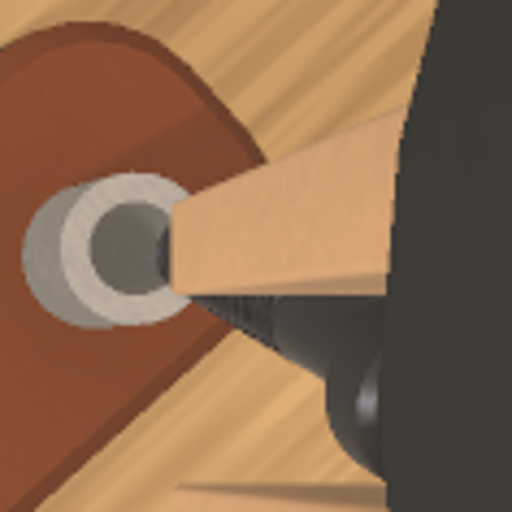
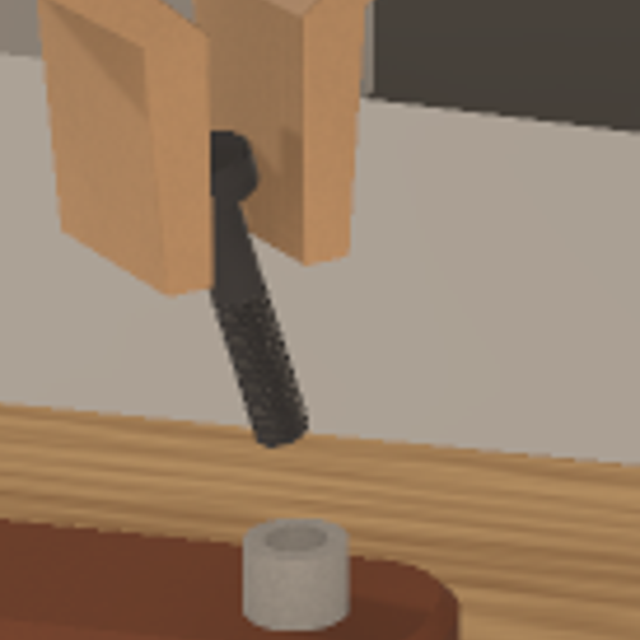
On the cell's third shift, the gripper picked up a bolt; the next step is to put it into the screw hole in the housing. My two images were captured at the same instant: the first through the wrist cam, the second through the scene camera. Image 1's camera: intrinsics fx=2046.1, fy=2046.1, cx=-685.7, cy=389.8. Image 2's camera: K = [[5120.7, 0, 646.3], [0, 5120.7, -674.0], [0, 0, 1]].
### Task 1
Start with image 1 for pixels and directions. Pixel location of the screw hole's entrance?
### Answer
(136, 248)
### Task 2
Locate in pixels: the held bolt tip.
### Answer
(197, 251)
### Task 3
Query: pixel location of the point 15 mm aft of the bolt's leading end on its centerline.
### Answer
(325, 322)
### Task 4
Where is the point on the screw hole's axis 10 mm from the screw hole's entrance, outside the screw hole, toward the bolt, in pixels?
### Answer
(208, 236)
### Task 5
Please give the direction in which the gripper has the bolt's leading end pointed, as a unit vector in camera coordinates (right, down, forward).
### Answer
[-0.01, -0.30, 0.95]
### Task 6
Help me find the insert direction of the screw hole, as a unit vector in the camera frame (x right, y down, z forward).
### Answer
[0.00, 0.00, 1.00]
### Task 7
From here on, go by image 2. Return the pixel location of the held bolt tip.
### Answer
(283, 432)
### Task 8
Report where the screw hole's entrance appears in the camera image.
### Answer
(295, 538)
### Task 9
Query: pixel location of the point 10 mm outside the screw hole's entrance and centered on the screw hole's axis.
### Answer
(294, 431)
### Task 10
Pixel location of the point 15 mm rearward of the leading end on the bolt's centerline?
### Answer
(237, 287)
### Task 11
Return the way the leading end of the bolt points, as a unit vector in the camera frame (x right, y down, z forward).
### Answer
[0.24, 0.91, 0.34]
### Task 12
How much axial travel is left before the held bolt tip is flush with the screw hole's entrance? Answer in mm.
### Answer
9.9 mm
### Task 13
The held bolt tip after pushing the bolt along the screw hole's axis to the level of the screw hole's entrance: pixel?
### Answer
(284, 538)
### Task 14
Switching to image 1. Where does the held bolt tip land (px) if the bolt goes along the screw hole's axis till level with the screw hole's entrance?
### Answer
(127, 262)
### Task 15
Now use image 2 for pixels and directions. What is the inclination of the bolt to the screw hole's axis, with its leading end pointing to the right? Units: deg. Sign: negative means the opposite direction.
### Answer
15
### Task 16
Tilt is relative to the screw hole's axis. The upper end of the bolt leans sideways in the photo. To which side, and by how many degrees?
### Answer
Left, 15°
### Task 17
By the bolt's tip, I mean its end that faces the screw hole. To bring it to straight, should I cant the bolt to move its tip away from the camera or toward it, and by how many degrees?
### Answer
Tip toward the camera, 9°
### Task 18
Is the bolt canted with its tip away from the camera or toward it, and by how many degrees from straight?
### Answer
Tip away from the camera, 9°
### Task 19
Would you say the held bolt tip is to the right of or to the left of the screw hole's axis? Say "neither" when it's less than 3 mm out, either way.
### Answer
neither
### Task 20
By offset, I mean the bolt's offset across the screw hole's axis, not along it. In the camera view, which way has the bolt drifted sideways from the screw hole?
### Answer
To the left
